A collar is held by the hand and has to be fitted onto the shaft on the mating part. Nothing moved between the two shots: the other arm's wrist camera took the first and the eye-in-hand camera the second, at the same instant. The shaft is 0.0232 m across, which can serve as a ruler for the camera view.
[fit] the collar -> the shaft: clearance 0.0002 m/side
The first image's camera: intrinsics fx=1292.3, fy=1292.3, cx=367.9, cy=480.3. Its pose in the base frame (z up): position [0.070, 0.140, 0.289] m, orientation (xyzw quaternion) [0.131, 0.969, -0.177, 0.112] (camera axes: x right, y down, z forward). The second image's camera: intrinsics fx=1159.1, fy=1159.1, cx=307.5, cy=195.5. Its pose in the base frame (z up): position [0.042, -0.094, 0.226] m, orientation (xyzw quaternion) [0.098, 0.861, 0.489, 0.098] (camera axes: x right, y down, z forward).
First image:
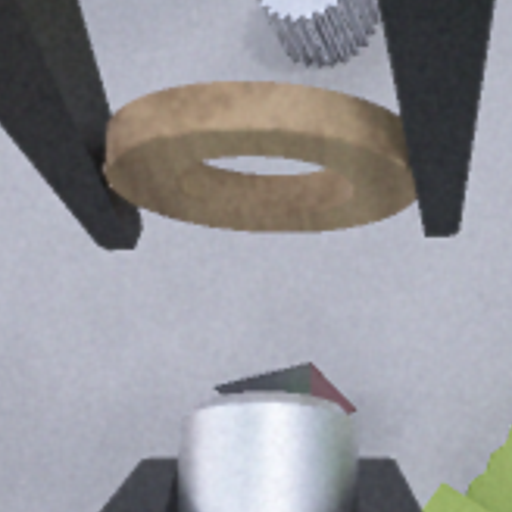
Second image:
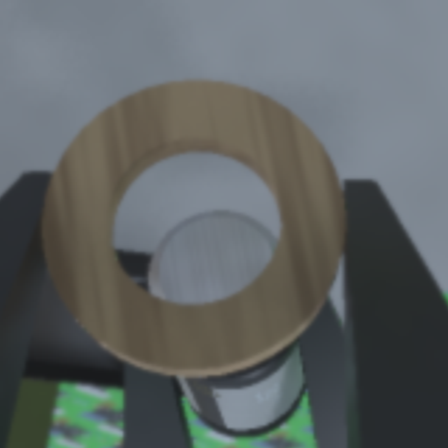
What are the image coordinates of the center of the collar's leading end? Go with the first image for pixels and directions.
(264, 188)
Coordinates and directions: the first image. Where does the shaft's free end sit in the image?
(269, 411)
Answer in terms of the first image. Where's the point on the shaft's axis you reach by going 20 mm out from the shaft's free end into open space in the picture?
(272, 267)
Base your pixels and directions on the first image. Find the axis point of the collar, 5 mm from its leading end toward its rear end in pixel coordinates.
(265, 151)
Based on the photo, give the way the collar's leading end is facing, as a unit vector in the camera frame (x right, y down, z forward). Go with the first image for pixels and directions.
[-0.02, 0.99, -0.10]
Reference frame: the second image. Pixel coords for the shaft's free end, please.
(216, 270)
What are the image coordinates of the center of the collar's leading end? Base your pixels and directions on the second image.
(197, 231)
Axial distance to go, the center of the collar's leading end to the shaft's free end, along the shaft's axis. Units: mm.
29.2 mm
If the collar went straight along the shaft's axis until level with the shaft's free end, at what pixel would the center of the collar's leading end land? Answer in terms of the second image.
(216, 297)
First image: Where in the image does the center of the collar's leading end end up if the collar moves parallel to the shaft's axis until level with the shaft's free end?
(260, 402)
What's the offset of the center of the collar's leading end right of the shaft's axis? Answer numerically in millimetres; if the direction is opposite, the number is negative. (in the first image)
-1.2
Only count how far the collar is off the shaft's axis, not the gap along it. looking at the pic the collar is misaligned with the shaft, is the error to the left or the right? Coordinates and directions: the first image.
to the left
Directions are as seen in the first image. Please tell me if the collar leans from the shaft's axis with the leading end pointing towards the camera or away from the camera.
Away
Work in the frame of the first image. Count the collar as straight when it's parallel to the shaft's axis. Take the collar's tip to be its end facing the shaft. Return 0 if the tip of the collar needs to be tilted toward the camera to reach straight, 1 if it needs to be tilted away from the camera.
0
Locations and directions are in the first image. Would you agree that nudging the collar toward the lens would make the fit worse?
Yes
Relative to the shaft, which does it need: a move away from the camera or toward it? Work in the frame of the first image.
away
